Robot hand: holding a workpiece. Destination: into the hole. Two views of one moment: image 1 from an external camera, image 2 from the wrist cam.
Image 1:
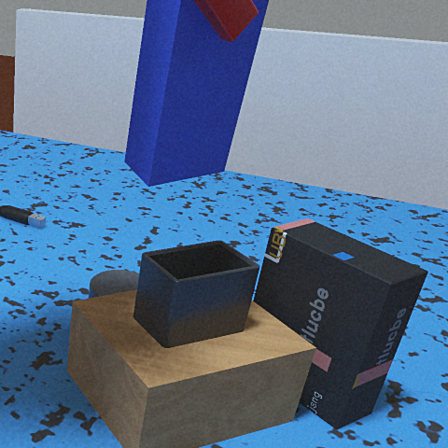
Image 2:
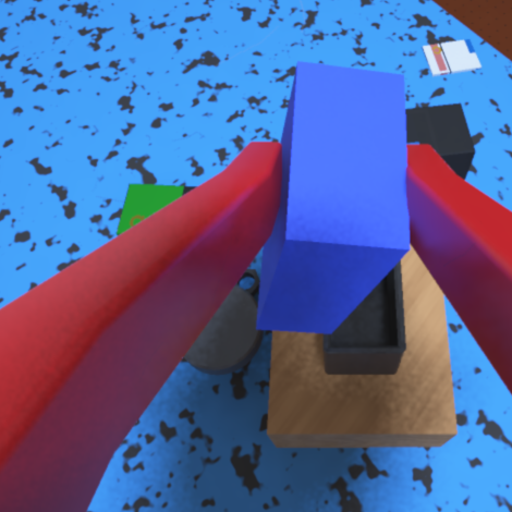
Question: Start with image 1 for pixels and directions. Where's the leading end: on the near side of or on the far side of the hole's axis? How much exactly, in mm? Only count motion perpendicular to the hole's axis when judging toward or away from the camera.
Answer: Far side, 13.8 mm
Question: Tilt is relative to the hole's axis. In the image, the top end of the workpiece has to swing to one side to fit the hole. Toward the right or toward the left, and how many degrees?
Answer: Toward the left, 2°
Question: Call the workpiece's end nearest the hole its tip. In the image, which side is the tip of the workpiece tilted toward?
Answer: Left
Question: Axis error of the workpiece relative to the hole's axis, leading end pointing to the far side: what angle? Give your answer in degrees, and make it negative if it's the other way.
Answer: +11
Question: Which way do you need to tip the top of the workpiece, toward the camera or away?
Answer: away
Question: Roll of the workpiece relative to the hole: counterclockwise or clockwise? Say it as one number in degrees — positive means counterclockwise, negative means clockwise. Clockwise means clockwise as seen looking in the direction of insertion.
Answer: -1
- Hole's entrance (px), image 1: (200, 259)
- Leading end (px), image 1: (173, 166)
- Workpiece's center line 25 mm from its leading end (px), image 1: (183, 115)
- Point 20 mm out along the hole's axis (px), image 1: (208, 218)
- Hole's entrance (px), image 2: (363, 290)
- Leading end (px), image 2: (297, 269)
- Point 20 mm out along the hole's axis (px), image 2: (365, 271)
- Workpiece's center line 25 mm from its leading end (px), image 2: (308, 243)
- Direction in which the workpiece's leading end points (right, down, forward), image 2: [-0.18, 0.45, 0.88]
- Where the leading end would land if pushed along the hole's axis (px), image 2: (302, 306)
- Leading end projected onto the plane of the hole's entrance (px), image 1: (162, 240)
